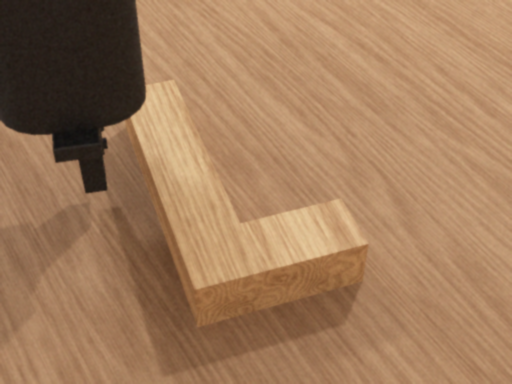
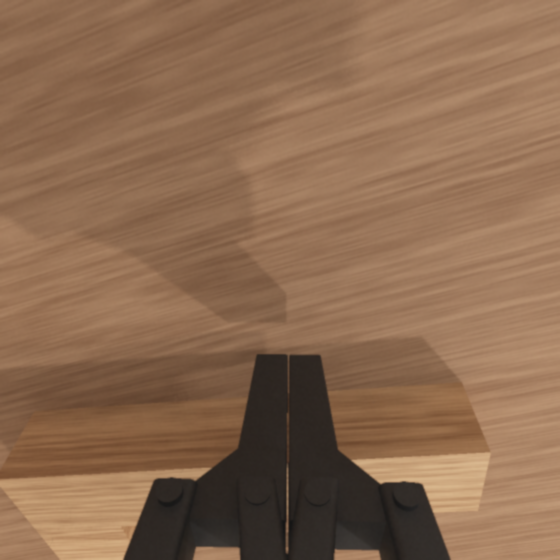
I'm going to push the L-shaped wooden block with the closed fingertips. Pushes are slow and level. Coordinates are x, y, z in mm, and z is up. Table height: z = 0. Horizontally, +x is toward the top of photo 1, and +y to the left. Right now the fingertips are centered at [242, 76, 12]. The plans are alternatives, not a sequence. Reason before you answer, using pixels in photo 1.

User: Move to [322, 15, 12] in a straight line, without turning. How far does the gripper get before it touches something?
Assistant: Path of the gripper's tip: [95, 180] to [235, 75]
Height above the table: 12 mm to 12 mm
After 21 mm, a finger hits the L-shaped wooden block at [134, 125].
Answer: About 21 mm

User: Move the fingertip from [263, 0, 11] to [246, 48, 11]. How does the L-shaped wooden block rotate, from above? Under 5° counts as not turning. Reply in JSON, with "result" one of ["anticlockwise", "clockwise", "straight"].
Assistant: Center of mass: [212, 204]
Path: [264, 151] to [159, 174]
Looking along the push, its line passes 26 mm right of the center of mass.
Pushing on the right turns it counterclockwise.
Answer: {"result": "anticlockwise"}
